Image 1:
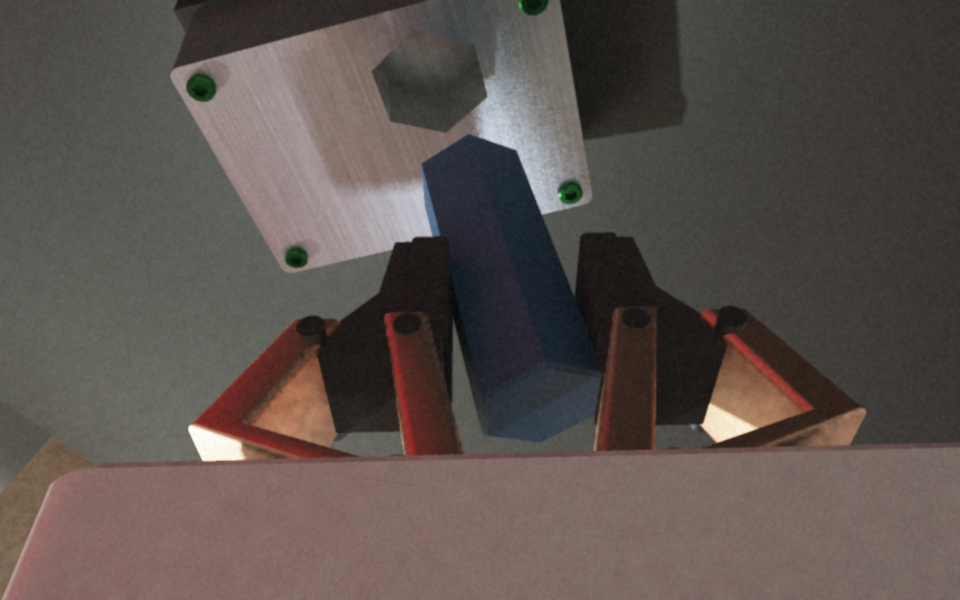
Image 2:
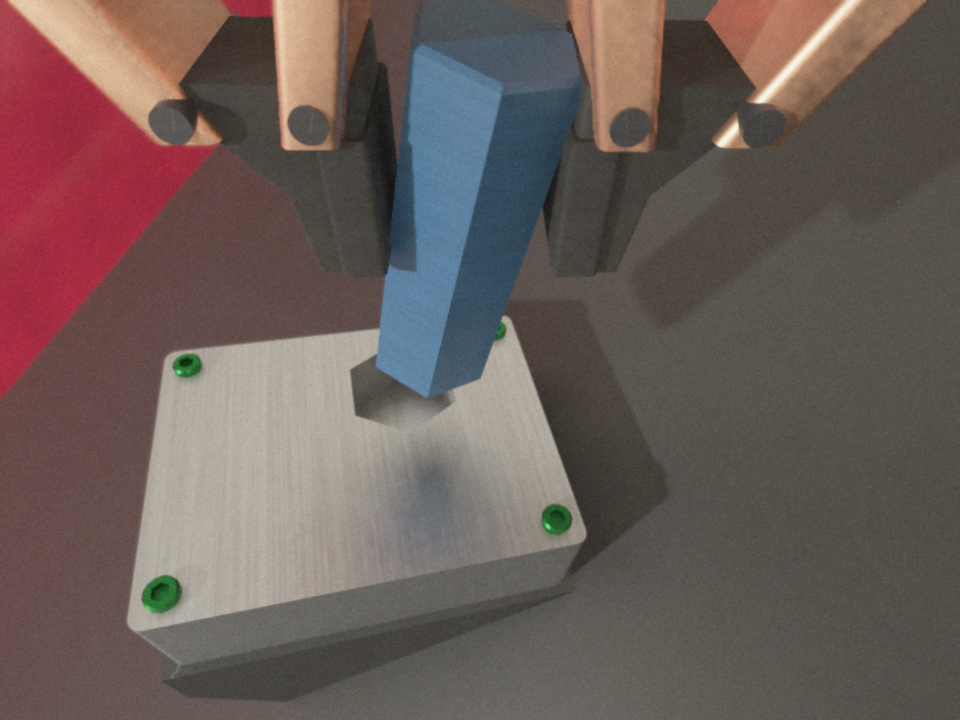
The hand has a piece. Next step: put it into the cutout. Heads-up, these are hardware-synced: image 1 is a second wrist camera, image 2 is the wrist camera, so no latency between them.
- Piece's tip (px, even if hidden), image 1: [469, 176]
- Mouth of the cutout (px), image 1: [430, 84]
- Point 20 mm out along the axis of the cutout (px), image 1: [434, 134]
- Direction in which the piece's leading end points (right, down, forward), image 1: [-0.21, -0.73, 0.65]
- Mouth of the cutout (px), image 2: [402, 385]
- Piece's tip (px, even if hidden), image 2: [429, 351]
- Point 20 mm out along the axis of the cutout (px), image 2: [399, 328]
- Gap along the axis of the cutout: 23.2 mm
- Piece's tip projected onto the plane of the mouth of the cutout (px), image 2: [428, 417]
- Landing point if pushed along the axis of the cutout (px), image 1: [461, 116]
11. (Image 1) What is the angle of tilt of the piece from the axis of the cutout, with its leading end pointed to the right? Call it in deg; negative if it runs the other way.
-7
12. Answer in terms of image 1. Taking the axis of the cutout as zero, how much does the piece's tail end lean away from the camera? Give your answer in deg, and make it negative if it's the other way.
+3
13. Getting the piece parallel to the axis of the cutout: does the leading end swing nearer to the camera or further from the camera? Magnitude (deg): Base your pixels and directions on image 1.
Further, 3°
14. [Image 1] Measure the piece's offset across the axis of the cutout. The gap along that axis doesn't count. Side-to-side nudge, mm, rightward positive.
-6.3 mm
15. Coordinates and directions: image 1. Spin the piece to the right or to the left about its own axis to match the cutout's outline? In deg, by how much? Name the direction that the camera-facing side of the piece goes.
Left, 12°
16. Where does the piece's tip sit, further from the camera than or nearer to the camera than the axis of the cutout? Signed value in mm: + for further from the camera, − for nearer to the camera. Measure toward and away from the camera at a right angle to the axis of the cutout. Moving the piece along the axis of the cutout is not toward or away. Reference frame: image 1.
+9.1
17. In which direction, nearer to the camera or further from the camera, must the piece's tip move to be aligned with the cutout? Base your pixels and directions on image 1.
Nearer
